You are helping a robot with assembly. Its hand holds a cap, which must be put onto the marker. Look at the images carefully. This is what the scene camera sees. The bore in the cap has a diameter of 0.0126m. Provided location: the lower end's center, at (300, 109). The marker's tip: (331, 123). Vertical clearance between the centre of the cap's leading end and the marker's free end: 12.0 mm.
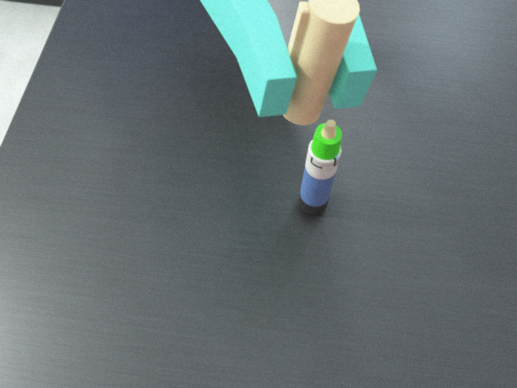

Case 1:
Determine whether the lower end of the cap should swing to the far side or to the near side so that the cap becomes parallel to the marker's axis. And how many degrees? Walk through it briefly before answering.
If it were straight, the cap would be seen about 40° from end-on
It's seen about 40° from end-on
Its tail end leans 40 - 40 = 0°
=> 0°
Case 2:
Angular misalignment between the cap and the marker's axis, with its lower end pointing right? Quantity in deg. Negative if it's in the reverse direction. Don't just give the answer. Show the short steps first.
Lower end at (300, 109)
30 mm back along its center line: (319, 50)
If it were straight, that would be at (309, 48)
The difference has a component of 10.2 px right
At about 3.17 px/mm, that's 10.2 / 3.17 = 3.2 mm
Its tail end leans asin(3.2 / 30) = 6° that way, so its lower end points left
=> -6
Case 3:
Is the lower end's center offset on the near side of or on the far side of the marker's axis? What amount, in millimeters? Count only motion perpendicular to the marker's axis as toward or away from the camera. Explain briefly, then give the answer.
Lower end at (300, 109), marker at (331, 123)
Gap along the axis ≈ 12.0 mm
Pushed straight on, it lands at (297, 129)
Its miss has a component of 12.1 px to the near side
Scale that way ≈ 2.08 px/mm
Offset = 12.1 / 2.08 = 5.8 mm
=> Near side, 5.8 mm
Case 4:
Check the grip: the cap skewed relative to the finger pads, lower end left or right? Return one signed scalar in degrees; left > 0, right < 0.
0
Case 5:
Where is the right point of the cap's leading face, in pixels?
(320, 114)
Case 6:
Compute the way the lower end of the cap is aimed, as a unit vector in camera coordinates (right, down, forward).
[-0.14, 0.49, 0.86]
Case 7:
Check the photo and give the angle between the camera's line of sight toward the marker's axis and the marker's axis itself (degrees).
39°
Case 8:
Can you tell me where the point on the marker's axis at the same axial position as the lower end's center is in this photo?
(335, 102)
